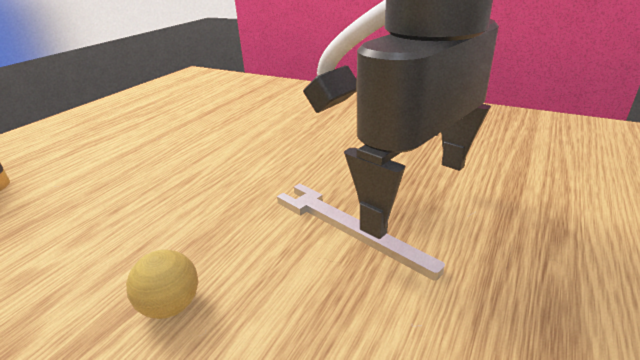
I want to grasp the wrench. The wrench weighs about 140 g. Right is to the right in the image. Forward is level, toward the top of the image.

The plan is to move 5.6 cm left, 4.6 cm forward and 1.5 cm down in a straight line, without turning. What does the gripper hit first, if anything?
Nothing
